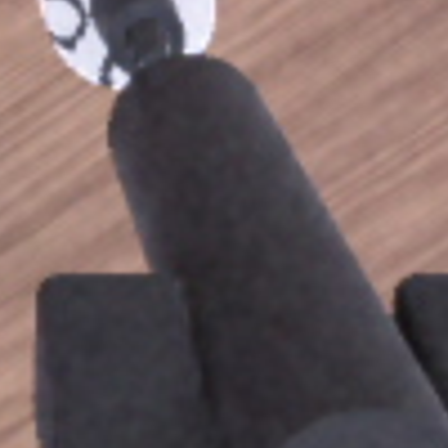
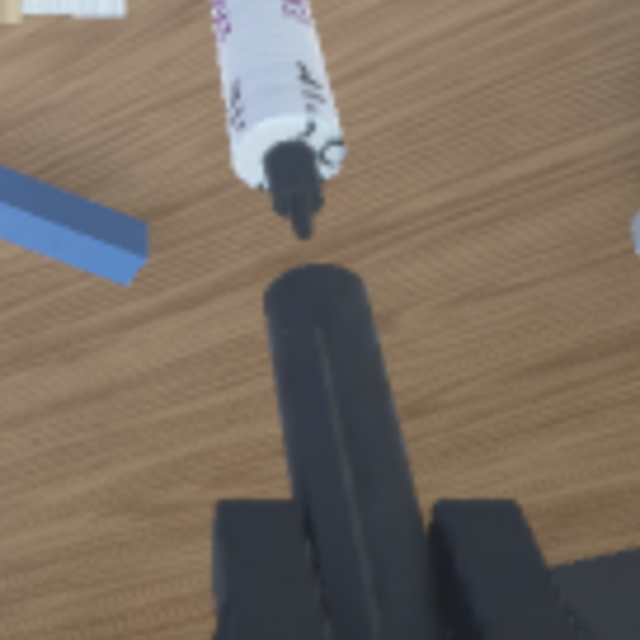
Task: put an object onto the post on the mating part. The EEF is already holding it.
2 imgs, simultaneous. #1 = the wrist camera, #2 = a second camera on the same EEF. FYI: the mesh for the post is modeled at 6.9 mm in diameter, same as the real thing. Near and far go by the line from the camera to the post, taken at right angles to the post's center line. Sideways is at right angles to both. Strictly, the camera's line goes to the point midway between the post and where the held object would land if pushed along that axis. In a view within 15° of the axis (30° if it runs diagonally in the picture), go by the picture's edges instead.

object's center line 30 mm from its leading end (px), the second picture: (370, 585)
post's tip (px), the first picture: (157, 63)
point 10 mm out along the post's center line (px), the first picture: (182, 118)
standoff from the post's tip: 9.4 mm
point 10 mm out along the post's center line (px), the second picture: (318, 306)
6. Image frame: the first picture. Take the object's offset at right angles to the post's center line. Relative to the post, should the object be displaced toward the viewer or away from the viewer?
Toward the viewer
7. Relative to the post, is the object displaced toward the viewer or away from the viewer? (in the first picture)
Away from the viewer
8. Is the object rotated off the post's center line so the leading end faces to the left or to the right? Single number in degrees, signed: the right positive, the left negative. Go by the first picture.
0
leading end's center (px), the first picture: (188, 132)
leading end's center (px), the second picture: (314, 295)
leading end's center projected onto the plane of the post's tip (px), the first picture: (163, 79)
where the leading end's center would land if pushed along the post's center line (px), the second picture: (301, 227)
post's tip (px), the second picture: (304, 234)
